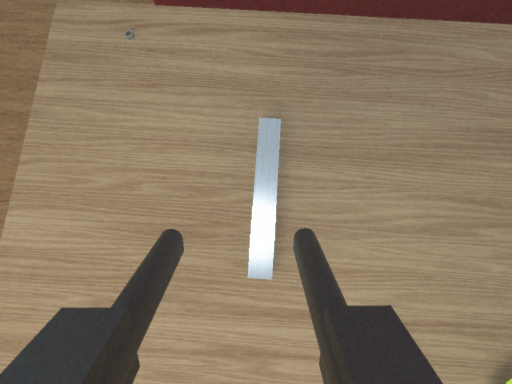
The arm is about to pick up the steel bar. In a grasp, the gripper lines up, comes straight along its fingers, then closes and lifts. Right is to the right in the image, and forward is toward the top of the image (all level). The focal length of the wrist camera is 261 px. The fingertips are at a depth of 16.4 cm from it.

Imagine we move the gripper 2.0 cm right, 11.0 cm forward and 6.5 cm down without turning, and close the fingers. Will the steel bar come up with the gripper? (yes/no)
no
